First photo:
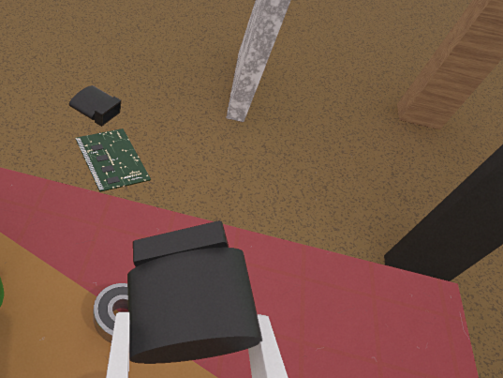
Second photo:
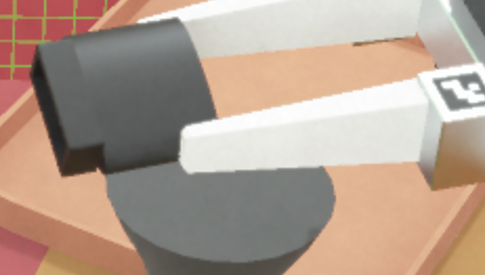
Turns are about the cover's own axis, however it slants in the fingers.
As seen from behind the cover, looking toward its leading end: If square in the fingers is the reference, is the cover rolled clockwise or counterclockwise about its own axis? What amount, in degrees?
19 degrees counterclockwise
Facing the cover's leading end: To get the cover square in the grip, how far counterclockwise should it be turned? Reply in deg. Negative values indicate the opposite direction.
19
